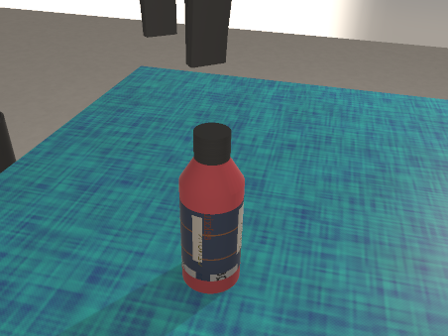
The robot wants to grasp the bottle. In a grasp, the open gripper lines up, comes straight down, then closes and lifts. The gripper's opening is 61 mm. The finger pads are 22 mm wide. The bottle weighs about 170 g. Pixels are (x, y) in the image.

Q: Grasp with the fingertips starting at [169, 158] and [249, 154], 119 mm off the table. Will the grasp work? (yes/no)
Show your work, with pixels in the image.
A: Way in: clear.
The fingers overlap it by 23 mm from their tips.
Width at the pads: 27 mm
Once gripped, the pads press on it head-on.
Weight: about 170 g
Center of mass: [211, 219], 3 mm horizontally from the middle of where it's gripped
The pads can hold that.
Answer: yes
